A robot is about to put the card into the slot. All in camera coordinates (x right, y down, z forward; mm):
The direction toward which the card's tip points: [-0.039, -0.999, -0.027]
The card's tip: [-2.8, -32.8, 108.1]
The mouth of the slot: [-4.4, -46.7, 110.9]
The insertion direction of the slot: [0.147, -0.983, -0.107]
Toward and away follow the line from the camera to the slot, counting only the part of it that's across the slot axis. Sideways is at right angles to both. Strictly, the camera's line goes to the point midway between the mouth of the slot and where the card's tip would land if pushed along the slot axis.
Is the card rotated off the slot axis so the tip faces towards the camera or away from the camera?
away

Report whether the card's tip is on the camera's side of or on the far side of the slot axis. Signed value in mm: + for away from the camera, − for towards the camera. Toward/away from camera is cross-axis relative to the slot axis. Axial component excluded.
-4

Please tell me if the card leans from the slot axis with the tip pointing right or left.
left

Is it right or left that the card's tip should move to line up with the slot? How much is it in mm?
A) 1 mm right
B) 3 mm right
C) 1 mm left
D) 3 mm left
D
